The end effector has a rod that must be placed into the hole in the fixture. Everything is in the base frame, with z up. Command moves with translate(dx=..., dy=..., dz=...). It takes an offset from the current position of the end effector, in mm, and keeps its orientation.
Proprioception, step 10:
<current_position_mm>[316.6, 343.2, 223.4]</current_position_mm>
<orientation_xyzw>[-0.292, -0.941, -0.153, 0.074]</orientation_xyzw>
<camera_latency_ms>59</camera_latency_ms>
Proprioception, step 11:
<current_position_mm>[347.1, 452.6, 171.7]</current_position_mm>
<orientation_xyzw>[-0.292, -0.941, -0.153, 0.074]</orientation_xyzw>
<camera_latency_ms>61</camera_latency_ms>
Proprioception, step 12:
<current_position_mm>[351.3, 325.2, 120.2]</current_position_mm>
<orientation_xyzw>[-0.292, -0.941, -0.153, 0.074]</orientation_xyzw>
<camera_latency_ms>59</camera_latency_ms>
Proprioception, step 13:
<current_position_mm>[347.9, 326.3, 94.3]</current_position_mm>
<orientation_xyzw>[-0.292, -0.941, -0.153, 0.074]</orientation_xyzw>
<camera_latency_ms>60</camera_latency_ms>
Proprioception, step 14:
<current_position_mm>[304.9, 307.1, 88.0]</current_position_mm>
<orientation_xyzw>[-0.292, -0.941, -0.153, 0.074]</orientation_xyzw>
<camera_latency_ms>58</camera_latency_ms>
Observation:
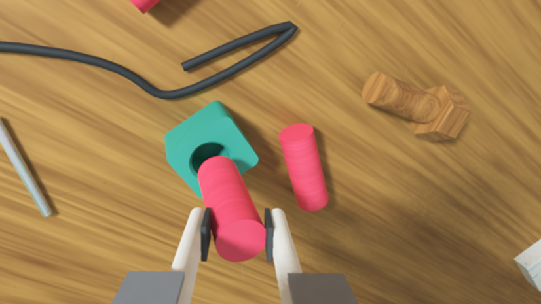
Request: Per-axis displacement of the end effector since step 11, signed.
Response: [-42.2, -145.5, -83.7]
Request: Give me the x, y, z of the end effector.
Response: [304.9, 307.1, 88.0]
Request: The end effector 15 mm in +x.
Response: translate(dx=15.0, dy=0.0, dz=0.0)
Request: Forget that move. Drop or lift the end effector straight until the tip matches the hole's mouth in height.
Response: translate(dx=0.0, dy=0.0, dz=-12.9)
